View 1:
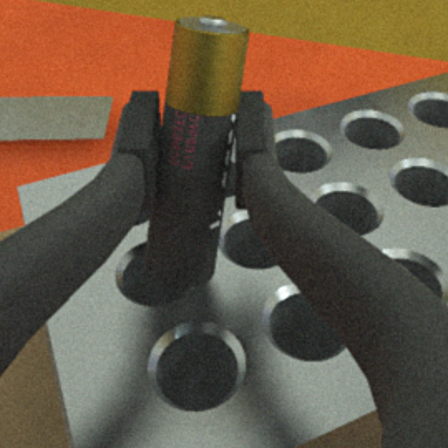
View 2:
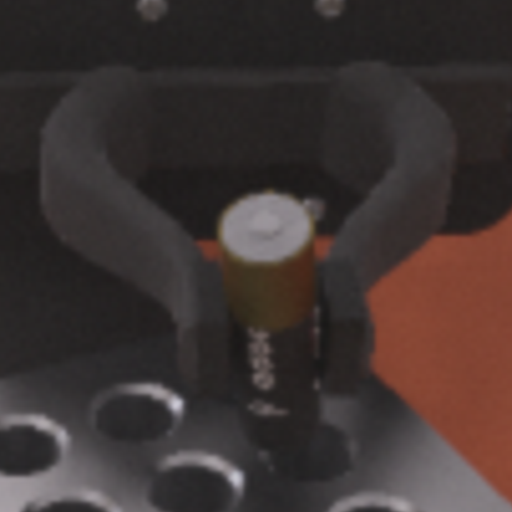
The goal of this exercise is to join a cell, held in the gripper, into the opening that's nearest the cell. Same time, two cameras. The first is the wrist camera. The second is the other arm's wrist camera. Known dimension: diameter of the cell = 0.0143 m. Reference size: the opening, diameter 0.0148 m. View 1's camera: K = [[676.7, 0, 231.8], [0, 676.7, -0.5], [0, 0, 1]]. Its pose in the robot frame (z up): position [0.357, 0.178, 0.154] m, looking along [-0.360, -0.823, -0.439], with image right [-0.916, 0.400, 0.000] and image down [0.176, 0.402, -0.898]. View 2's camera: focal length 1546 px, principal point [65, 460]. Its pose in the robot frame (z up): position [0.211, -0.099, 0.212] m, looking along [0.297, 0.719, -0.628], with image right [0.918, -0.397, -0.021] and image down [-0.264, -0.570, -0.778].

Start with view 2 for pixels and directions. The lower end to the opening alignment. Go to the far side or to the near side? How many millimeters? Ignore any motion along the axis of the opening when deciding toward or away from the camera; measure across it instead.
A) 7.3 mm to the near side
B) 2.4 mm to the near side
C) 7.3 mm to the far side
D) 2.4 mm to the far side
B
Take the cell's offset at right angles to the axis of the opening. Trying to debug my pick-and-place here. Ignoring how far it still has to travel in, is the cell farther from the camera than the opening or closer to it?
Farther
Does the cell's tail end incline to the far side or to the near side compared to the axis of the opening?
near side
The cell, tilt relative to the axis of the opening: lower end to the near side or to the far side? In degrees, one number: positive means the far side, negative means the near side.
19
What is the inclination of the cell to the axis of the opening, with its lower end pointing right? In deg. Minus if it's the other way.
5
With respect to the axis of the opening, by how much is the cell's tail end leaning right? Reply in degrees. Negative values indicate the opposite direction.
-5
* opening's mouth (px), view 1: [157, 271]
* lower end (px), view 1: [179, 268]
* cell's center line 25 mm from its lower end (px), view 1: [195, 149]
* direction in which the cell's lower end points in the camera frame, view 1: [-0.14, 0.98, 0.15]
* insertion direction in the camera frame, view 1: [0.00, 0.90, 0.44]
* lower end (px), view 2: [280, 420]
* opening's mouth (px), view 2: [308, 450]
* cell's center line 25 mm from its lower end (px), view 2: [273, 331]
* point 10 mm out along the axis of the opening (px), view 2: [312, 403]
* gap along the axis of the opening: 4.2 mm
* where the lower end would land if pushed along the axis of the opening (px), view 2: [279, 439]
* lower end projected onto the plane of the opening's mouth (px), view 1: [179, 283]
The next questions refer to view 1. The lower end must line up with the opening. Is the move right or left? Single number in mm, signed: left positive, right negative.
4.3
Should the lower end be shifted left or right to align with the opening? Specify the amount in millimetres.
4.3 mm left
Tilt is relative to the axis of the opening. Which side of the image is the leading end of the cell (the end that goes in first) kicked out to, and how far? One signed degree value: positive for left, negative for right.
10°
